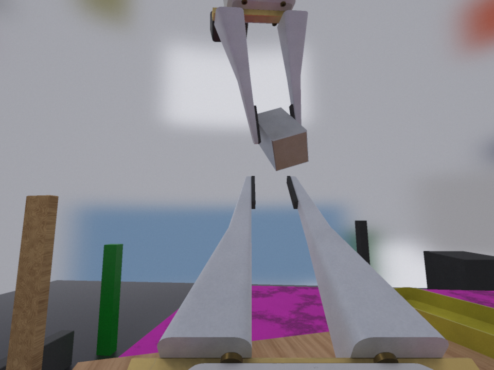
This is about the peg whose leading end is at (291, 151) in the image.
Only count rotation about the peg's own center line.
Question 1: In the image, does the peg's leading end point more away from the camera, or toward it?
toward
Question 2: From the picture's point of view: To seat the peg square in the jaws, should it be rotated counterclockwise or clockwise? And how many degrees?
13° clockwise
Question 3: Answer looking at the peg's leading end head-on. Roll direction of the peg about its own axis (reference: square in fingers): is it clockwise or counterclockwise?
counterclockwise
